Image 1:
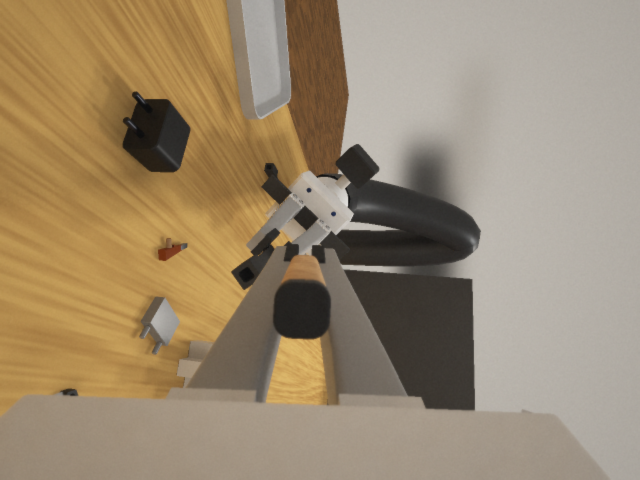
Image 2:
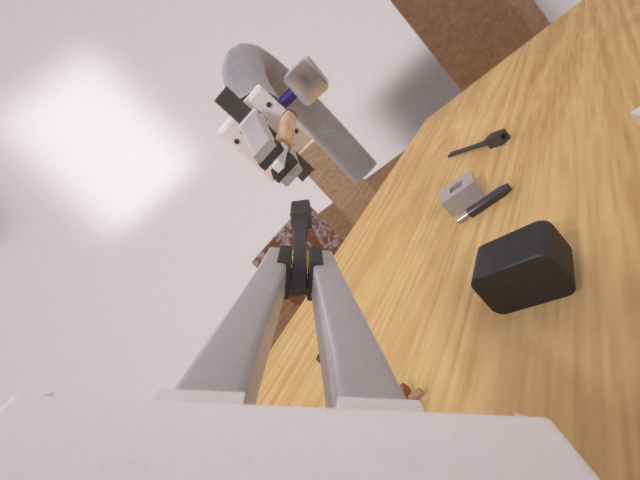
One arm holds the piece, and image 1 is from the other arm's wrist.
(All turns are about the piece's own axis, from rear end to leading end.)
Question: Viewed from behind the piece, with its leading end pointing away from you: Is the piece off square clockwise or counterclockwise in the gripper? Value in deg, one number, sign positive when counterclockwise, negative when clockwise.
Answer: 12
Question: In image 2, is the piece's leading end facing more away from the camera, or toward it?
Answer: Away
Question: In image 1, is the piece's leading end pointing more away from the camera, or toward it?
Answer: Toward
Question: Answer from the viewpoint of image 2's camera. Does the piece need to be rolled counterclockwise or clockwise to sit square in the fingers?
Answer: Clockwise
